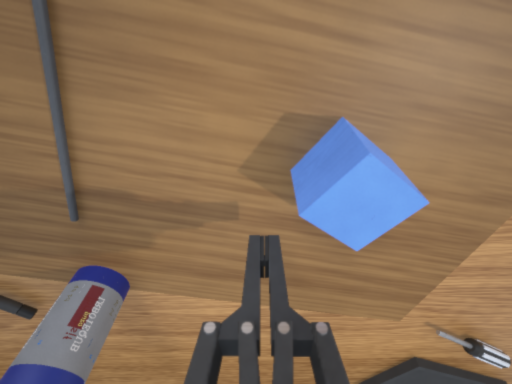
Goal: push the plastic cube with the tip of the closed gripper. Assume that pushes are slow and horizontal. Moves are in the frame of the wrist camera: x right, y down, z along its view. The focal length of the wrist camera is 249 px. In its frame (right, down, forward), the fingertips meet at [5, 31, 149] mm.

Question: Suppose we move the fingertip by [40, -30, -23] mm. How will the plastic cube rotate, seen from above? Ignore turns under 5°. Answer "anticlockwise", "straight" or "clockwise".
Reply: clockwise

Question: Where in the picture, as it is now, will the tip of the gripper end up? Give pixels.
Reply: [345, 194]
